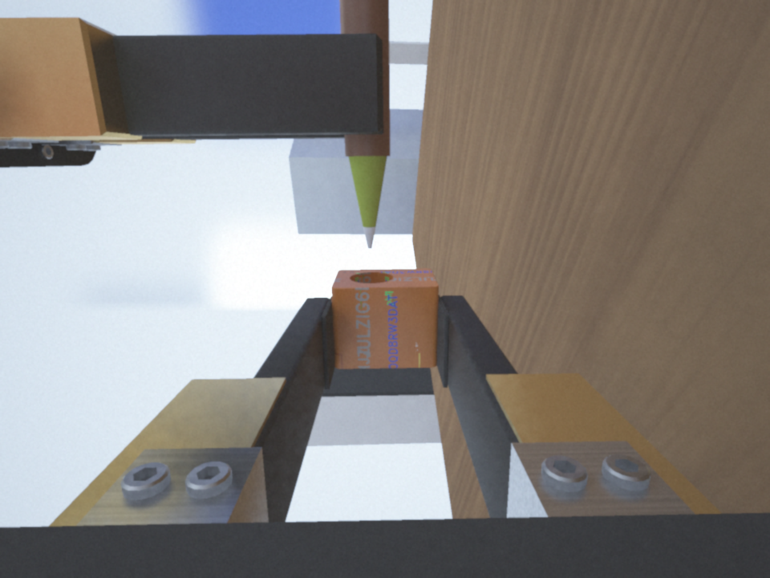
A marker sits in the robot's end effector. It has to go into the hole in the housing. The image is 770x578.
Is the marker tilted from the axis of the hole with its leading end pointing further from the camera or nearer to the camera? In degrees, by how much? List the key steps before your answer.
If it were straight, the marker would be seen about 79° from end-on
It's seen about 79° from end-on
Its rear end leans 79 - 79 = 0°
Answer: 0°

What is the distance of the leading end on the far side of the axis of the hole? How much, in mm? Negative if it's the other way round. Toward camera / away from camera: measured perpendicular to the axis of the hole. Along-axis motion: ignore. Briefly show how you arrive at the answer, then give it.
Leading end at (369, 248), hole at (371, 277)
Gap along the axis ≈ 12.0 mm
Pushed straight in, it lands at (370, 283)
Its miss has a component of 6.2 px nearer to the camera
Scale that way ≈ 0.76 px/mm
Offset = 6.2 / 0.76 = 8.2 mm
Answer: -8.2

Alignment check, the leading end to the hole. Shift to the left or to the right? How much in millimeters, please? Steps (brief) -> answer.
Leading end at (369, 248), hole at (371, 277)
Gap along the axis ≈ 12.0 mm
Pushed straight in, it lands at (370, 283)
Its miss has a component of 1.1 px to the left
Scale that way ≈ 2.9 px/mm
Offset = 1.1 / 2.9 = 0.4 mm
Answer: Right, 0.4 mm
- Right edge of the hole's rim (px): (393, 277)
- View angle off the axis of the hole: 75°
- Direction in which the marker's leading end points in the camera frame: [0.01, 0.96, 0.29]
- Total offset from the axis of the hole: 8.2 mm
